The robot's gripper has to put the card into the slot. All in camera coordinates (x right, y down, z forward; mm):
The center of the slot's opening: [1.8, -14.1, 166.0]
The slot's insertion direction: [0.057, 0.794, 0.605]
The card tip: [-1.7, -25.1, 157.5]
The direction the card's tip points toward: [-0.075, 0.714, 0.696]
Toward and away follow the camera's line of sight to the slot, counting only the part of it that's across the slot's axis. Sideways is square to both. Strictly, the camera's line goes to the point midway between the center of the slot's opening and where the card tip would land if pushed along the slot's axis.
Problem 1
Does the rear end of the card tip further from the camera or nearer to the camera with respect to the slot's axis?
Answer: nearer
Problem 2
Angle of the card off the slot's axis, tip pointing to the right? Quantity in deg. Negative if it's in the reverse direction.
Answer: -7
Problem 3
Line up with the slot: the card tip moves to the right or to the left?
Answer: right
